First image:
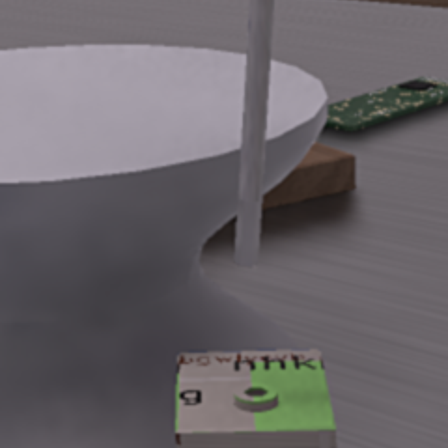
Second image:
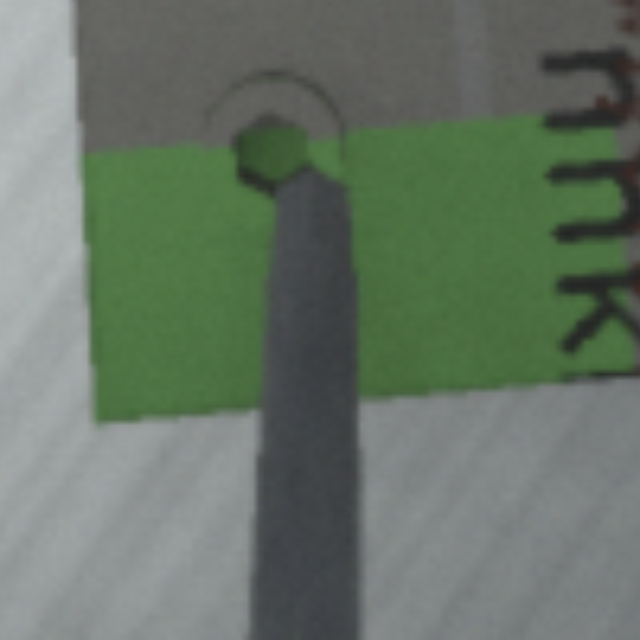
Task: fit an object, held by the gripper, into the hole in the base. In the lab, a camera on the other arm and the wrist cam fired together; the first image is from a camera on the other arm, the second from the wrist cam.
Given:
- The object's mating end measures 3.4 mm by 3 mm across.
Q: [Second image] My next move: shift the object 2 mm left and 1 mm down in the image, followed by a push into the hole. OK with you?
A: Not yet. Tilt the object's tail end 5.3 degrees up in the image, pivoting on its tip. Roll it 3.0 degrees counterclockwise, as seen from its tail end. Then make that move, and guide it straight in.
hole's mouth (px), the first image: [256, 392]
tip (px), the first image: [245, 264]
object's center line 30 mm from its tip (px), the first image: [258, 62]
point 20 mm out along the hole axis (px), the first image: [251, 263]
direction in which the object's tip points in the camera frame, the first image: [-0.03, 0.97, 0.23]
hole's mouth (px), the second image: [271, 154]
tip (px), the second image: [313, 209]
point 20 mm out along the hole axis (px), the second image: [253, 239]
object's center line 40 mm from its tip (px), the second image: [306, 568]
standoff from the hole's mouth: 19 mm
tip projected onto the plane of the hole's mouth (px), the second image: [325, 132]
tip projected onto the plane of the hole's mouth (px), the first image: [250, 385]
